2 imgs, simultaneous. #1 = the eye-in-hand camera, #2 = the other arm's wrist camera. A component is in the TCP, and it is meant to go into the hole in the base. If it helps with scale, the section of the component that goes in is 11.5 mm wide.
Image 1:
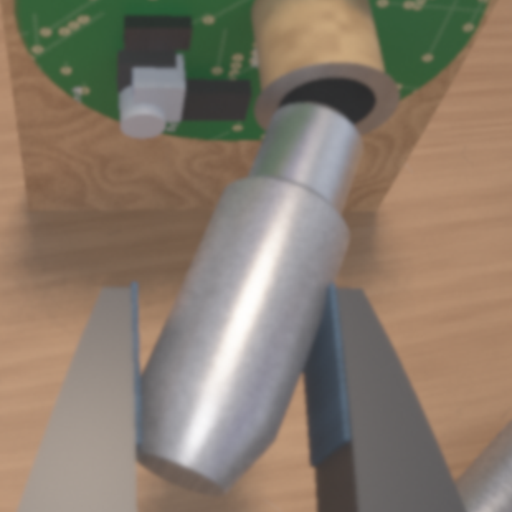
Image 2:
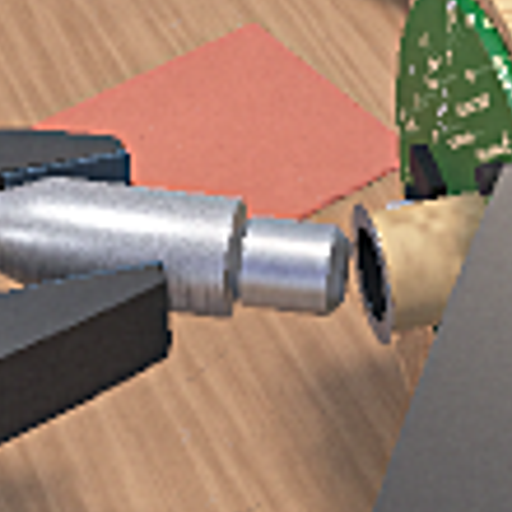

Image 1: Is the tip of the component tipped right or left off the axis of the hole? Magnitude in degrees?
right, 23°
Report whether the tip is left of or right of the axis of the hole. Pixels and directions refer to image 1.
left
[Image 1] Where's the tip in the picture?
(321, 125)
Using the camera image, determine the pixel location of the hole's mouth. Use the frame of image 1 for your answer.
(327, 105)
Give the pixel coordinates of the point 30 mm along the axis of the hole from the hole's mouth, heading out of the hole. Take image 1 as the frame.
(360, 341)
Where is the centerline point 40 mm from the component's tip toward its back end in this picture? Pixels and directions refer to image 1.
(199, 429)
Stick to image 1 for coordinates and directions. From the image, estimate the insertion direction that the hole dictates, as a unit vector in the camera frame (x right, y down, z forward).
[0.00, -0.94, 0.35]
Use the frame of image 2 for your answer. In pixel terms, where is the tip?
(345, 272)
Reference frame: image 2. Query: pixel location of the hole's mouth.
(371, 274)
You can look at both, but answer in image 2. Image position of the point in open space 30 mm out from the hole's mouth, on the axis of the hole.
(134, 320)
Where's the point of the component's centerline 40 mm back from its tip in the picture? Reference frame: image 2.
(34, 234)
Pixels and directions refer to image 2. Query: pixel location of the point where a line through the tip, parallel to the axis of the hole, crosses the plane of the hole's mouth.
(368, 268)
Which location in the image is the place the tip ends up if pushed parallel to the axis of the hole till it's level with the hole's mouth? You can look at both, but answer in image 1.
(317, 105)
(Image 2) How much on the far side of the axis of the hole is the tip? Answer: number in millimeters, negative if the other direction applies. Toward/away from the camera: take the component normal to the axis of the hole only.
1
